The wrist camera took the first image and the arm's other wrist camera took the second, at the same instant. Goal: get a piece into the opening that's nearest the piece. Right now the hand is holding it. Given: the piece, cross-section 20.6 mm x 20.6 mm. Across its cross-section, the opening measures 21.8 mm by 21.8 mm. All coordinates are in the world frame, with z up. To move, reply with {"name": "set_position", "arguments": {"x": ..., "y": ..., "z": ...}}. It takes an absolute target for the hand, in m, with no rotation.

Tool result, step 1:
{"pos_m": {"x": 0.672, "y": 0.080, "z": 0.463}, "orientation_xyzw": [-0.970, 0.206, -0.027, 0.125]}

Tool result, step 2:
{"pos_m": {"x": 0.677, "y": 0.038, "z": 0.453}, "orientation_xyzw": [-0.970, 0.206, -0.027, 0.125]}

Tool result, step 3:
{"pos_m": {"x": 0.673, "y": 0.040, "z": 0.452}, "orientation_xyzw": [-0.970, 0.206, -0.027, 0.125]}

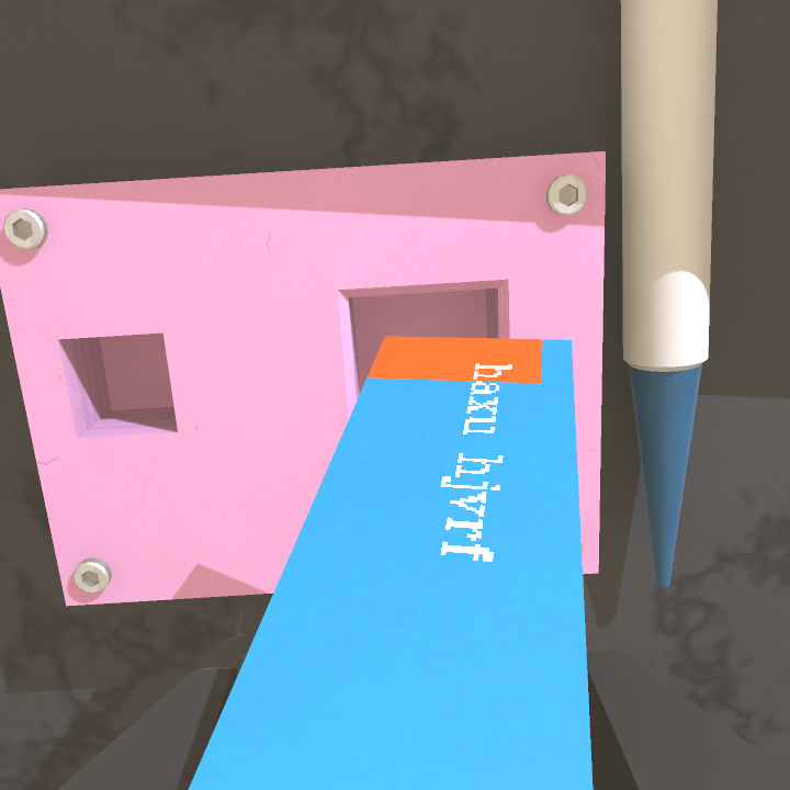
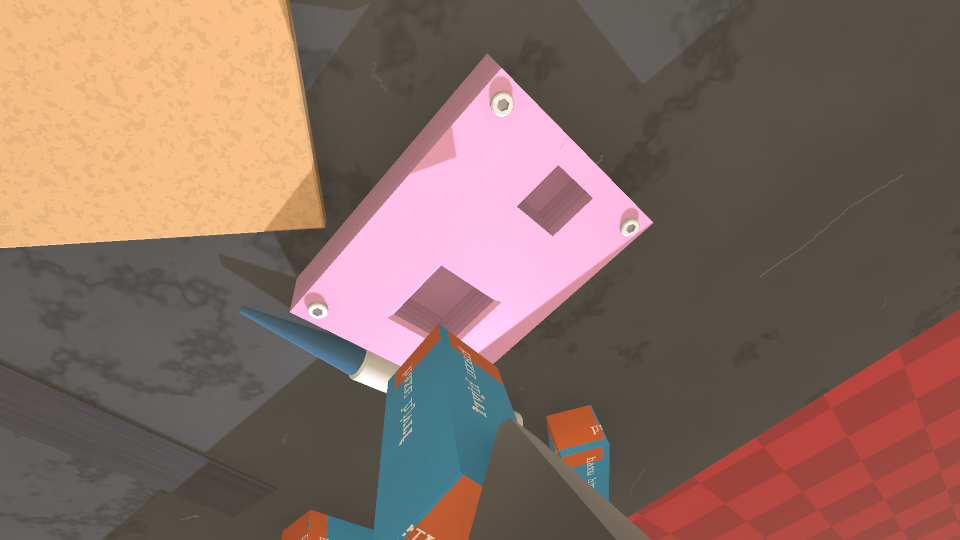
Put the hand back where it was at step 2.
{"name": "set_position", "arguments": {"x": 0.677, "y": 0.038, "z": 0.453}}
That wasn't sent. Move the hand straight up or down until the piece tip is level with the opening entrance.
{"name": "set_position", "arguments": {"x": 0.673, "y": 0.040, "z": 0.429}}
